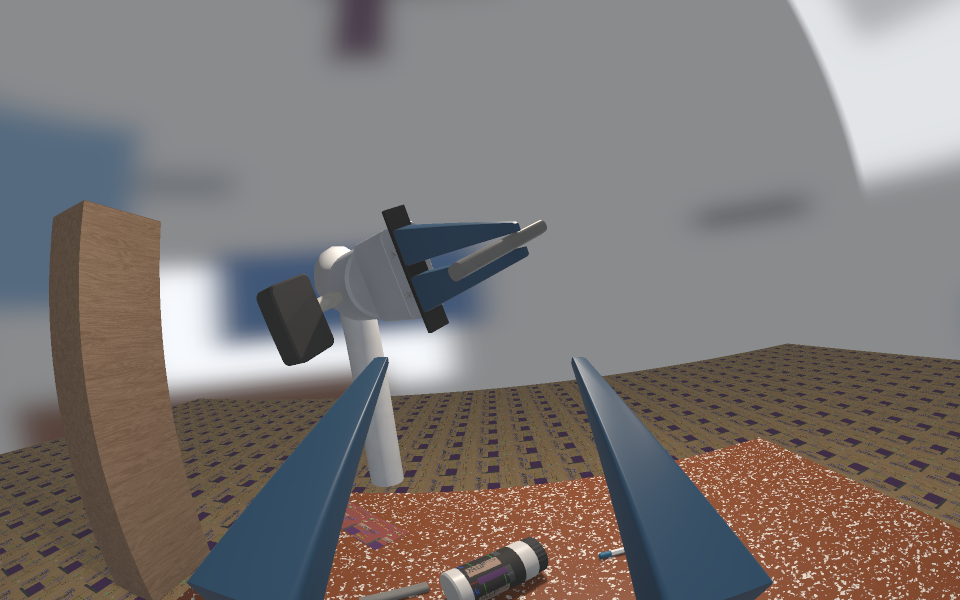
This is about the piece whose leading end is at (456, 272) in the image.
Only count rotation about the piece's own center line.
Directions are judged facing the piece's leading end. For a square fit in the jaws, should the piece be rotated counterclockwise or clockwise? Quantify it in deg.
Clockwise, 16°
